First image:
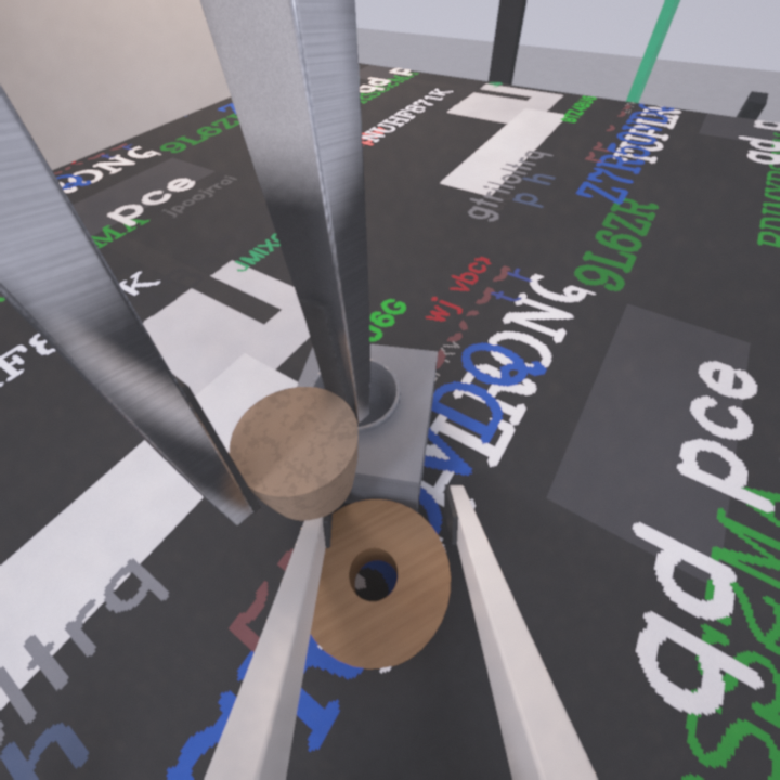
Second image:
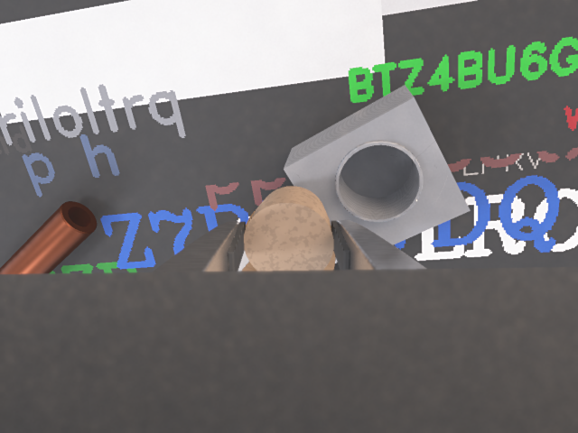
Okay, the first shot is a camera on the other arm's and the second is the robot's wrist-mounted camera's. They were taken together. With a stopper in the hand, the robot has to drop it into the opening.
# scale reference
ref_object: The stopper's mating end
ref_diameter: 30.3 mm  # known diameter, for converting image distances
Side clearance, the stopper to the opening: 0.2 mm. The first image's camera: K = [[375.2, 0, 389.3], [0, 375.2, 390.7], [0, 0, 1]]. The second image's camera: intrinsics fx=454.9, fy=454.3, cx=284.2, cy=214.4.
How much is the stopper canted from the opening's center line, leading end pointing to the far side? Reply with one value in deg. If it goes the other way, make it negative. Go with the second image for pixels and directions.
0
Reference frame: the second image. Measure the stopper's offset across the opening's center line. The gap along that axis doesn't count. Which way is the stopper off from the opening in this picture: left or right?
left
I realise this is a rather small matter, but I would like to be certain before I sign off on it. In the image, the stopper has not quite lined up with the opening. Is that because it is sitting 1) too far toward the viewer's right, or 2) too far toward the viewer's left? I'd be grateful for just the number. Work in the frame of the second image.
2
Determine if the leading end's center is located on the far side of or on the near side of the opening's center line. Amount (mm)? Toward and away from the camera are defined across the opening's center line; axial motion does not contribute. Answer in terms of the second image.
Far side, 15.3 mm
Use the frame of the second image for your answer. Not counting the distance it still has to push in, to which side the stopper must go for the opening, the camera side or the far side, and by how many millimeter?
To the camera side, 15.3 mm.
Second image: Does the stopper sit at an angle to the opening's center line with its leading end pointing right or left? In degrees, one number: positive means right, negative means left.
-3
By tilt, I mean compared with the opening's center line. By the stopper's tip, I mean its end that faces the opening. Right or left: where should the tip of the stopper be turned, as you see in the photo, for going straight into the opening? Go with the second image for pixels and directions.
right
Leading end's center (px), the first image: (310, 476)
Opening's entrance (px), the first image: (354, 390)
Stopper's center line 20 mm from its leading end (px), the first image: (297, 443)
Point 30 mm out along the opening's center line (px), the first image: (343, 331)
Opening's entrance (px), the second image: (378, 183)
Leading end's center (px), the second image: (292, 216)
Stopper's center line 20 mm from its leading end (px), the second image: (289, 239)
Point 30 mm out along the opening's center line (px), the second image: (384, 215)
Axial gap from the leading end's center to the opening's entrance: 3.1 mm
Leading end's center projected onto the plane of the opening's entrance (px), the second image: (293, 213)
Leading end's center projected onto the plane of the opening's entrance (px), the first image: (312, 480)
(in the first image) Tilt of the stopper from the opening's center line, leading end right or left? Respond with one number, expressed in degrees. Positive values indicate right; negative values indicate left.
-2
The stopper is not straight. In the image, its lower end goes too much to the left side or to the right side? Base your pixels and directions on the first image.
left
